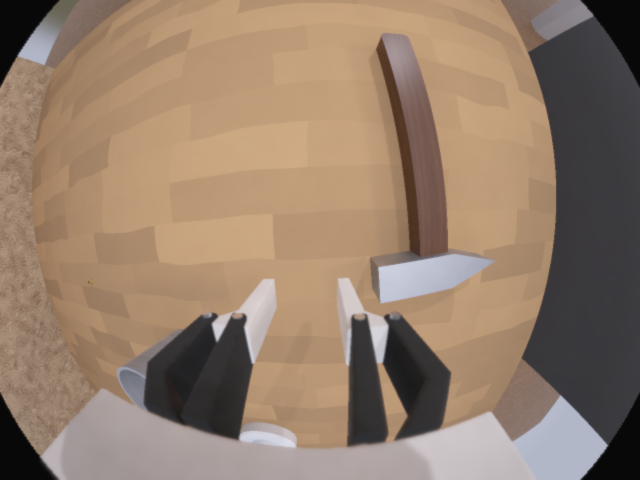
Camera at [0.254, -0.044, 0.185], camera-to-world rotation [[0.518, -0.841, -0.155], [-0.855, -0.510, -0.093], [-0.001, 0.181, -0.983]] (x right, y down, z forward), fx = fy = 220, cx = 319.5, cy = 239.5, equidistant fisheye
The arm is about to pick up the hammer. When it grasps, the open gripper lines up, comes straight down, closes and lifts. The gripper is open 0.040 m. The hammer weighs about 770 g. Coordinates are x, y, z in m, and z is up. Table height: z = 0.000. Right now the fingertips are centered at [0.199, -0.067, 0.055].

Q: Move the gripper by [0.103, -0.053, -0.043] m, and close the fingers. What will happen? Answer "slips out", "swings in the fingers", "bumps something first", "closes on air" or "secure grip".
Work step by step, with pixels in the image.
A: Open fingertips: [405, 200] and [445, 202]
Their height above the table: 0.012 m
Way in: clear.
The fingers overlap it by 0.011 m from their tips.
Width at the pads: 0.029 m
Once gripped, the pads press on it about 5° from head-on.
Weight: about 770 g
Center of mass: [426, 256], 0.048 m horizontally from the middle of where it's gripped
That's more twist than the pads can resist.
Answer: swings in the fingers
